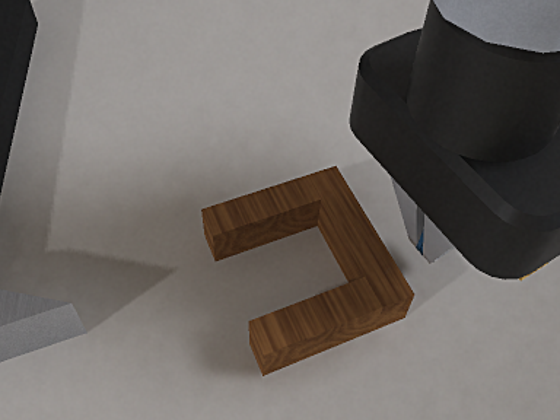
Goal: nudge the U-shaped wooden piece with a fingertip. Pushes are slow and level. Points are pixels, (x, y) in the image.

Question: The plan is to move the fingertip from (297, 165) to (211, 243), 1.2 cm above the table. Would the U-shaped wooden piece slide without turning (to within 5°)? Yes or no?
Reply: No
